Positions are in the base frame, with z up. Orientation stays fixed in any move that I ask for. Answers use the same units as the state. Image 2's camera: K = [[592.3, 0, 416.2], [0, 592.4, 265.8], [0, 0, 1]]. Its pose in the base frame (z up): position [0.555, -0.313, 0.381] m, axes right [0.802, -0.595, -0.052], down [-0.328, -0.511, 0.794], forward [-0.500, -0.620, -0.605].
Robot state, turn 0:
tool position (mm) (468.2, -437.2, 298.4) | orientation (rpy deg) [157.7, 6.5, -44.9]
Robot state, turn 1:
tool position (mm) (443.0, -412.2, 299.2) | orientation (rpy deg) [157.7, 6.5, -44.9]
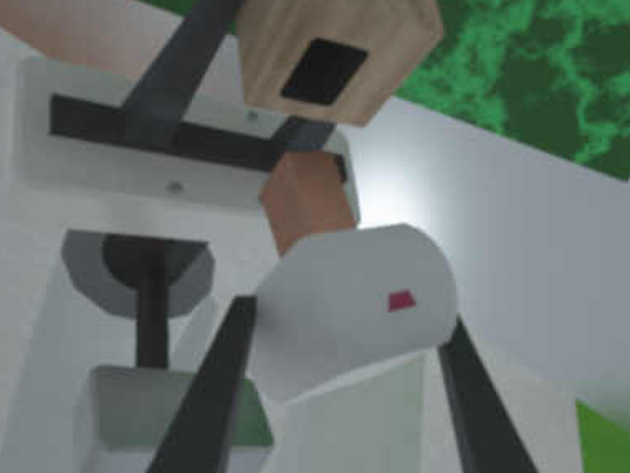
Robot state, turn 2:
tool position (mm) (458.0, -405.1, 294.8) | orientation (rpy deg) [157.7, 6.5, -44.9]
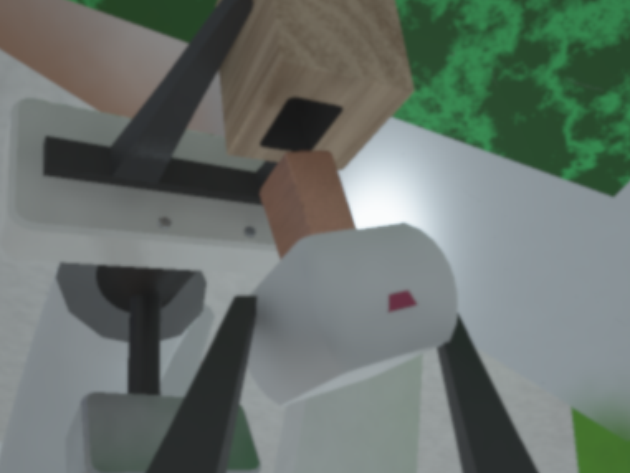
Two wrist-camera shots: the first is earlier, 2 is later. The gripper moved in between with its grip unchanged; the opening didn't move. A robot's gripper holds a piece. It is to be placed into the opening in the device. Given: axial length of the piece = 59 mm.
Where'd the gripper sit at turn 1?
(443.0, -412.2, 299.2)
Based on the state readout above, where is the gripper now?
(458.0, -405.1, 294.8)
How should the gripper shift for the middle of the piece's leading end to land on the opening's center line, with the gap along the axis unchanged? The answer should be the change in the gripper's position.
(1.1, -3.6, -1.5)
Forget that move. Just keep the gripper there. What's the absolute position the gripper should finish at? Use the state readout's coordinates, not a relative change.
(458.0, -405.1, 294.8)
